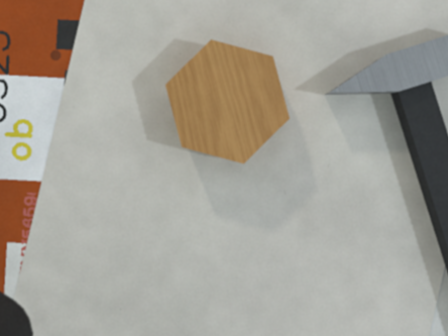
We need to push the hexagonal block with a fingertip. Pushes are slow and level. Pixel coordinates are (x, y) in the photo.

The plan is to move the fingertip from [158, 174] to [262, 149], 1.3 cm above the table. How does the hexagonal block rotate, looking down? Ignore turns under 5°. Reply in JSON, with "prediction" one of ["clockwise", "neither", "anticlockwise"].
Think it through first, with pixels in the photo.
In the photo, it goes mostly right.
The center of mass is at [228, 102].
The push's line passes below the center of mass.
Pushing right, below the center of mass, turns it counterclockwise.
Answer: {"prediction": "anticlockwise"}
